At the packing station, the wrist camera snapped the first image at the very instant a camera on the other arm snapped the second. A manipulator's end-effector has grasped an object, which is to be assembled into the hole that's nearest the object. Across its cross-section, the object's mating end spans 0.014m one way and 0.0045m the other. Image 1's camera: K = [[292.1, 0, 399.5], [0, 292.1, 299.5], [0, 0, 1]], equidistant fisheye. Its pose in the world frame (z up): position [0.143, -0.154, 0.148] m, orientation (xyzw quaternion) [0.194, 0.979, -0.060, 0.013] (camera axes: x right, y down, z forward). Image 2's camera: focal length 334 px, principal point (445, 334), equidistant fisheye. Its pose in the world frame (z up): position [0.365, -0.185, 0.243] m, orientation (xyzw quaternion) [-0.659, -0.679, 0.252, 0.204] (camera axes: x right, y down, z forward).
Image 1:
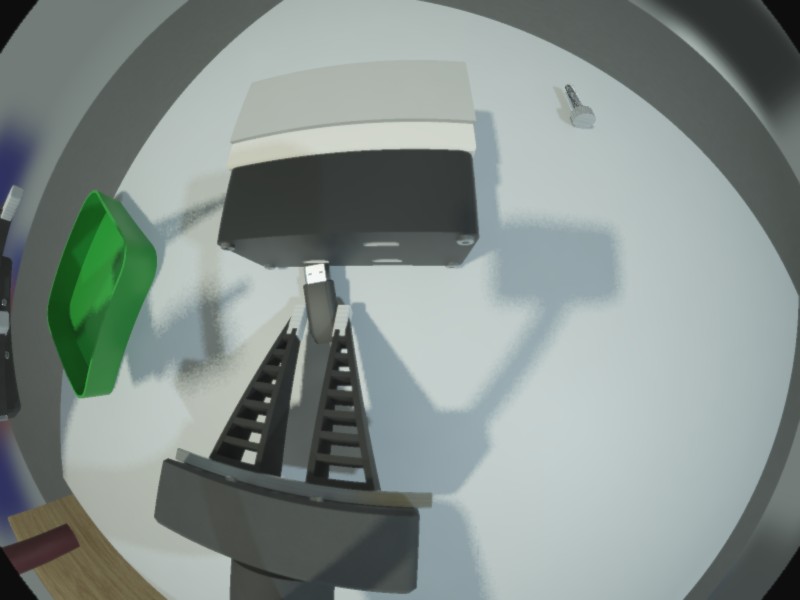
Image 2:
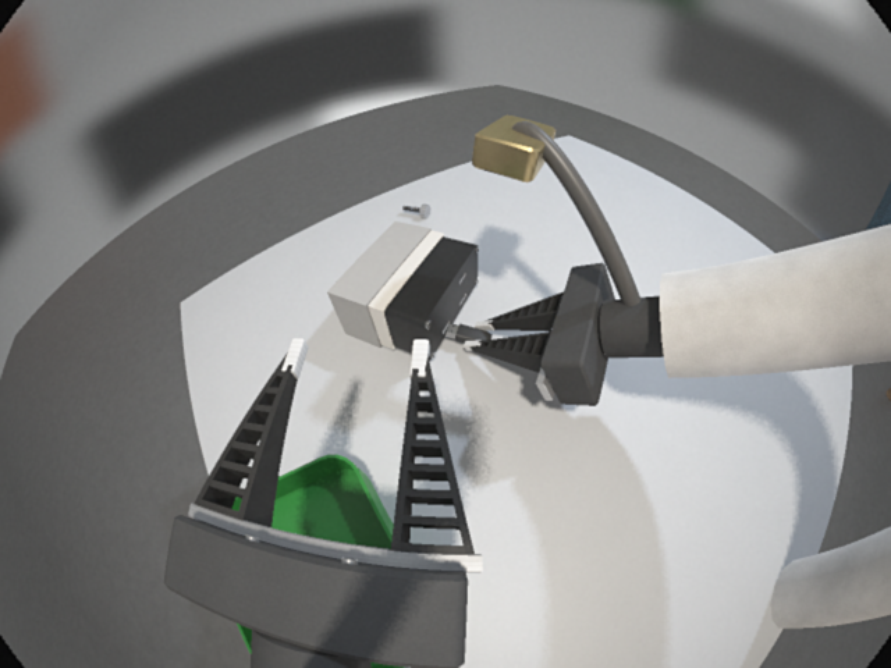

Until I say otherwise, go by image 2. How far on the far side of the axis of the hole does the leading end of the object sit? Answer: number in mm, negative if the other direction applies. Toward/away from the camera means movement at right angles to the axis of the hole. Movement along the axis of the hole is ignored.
2
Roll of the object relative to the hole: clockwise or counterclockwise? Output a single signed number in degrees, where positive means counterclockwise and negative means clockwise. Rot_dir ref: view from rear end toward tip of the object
1
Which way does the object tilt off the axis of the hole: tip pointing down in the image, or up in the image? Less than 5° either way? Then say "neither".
neither
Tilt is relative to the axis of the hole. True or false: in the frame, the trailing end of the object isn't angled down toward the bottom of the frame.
True
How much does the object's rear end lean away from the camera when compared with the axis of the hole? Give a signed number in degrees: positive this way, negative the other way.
12
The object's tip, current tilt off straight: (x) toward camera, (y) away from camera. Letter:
x
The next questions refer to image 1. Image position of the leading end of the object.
(315, 265)
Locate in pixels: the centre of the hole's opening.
(314, 261)
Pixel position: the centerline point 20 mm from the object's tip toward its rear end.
(321, 303)
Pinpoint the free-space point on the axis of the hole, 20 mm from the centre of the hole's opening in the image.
(312, 300)
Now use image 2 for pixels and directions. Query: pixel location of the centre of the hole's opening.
(446, 326)
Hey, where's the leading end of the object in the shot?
(447, 328)
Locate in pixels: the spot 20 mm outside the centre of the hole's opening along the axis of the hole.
(466, 333)
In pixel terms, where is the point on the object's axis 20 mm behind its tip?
(468, 334)
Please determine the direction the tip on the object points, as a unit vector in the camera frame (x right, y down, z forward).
[-0.96, -0.27, 0.10]
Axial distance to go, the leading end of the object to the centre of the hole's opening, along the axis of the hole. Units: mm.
2 mm
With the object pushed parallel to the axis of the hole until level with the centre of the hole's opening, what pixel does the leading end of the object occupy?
(446, 328)
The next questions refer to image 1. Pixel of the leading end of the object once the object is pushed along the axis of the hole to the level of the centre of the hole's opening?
(316, 262)
